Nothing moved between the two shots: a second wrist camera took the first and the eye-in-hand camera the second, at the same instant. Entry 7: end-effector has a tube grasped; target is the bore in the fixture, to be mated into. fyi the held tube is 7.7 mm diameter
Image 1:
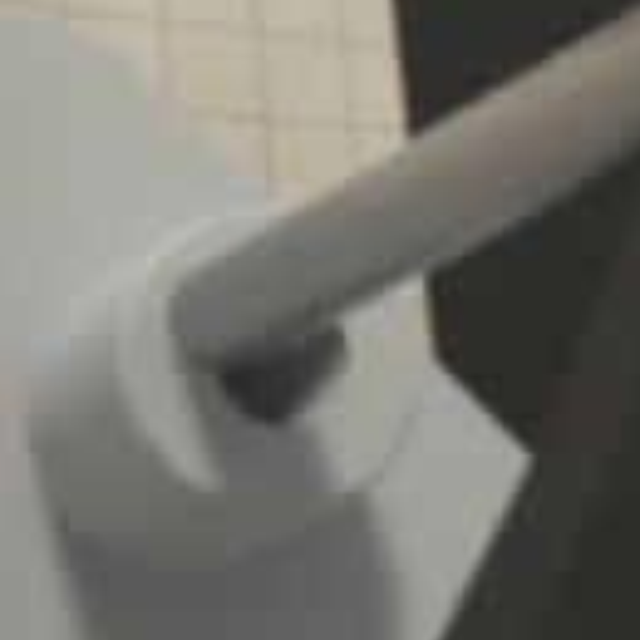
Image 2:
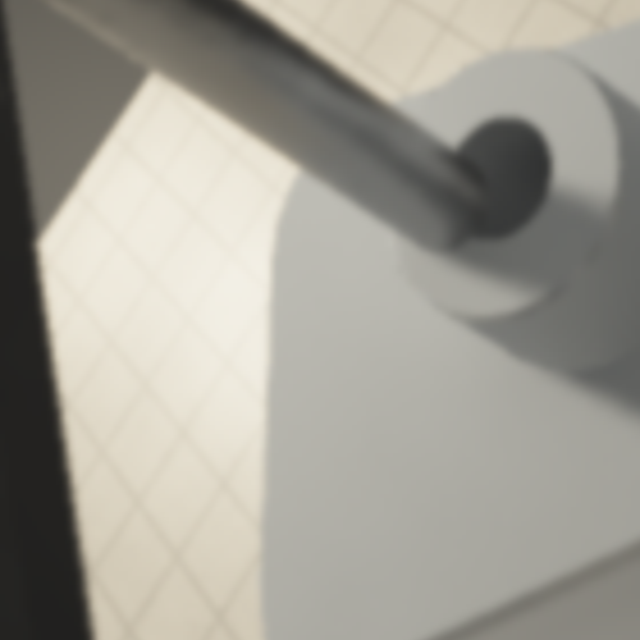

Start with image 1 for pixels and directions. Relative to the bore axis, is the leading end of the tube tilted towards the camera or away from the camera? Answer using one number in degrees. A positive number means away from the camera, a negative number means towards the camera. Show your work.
If it were straight, the tube would be seen about 38° from end-on
It's seen about 39° from end-on
Its rear end leans 39 - 38 = 1° away from the camera, so its leading end points towards the camera
Final answer: -1

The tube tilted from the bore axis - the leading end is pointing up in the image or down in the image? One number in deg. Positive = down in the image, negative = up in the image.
-1

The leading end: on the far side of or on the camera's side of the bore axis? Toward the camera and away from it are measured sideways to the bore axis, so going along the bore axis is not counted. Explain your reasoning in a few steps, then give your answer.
Image 1: leading end at (225, 316), bore at (282, 354)
Image 2: leading end at (445, 203), bore at (497, 176)
Let g be the gap along the axis, d the offset away from image 1's camera, and s the offset downward in image 1
s ≈ -4.1 mm
In image 1 it looks -1.7 mm out along the axis: 0.62 g + 0.78 d + 0.02 s = -1.7
In image 2 it looks 3.9 mm across the axis (down is positive): -0.9 d - 0.44 s = 3.9
Solving: g = 0.3 mm, d = -2.3 mm
Final answer: camera's side

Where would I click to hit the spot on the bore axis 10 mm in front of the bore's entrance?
(381, 296)

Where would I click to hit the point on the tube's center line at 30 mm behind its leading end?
(547, 134)

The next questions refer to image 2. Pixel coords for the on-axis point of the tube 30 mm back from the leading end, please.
(183, 24)

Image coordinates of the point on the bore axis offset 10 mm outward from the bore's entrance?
(413, 121)

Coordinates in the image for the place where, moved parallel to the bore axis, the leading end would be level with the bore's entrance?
(447, 205)

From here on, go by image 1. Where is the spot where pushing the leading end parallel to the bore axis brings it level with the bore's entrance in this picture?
(222, 318)

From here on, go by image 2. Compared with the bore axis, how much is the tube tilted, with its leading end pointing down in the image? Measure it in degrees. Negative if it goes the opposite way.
1

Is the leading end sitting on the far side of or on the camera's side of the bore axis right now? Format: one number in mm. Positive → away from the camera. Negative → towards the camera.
2.8

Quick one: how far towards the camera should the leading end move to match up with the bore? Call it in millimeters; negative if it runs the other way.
2.8
